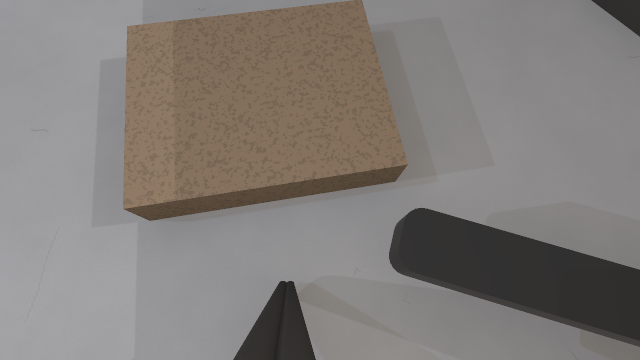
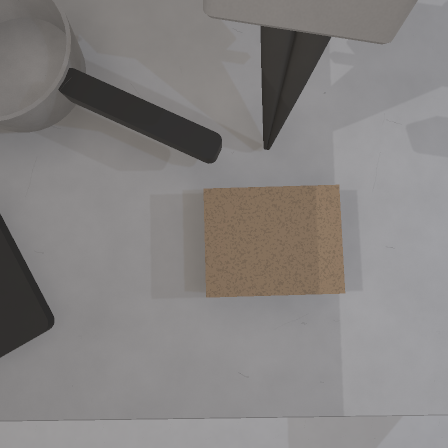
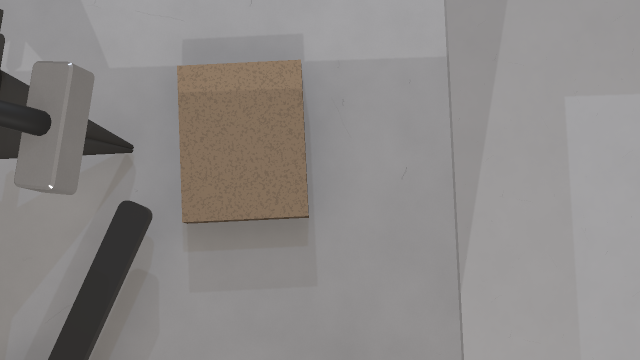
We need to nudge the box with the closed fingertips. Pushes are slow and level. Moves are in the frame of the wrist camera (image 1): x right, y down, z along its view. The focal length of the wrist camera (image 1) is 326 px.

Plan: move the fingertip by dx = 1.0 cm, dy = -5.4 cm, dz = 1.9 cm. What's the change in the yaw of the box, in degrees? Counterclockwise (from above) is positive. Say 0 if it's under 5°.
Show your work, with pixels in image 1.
The push goes from (287, 289) to (313, 156).
In image 1, it goes mostly up.
The center of mass is at (261, 104). Projected to the push's height, it's at (263, 111).
The push's line passes right of the center of mass.
Pushing up, right of the center of mass, turns it counterclockwise.
Answer: 12
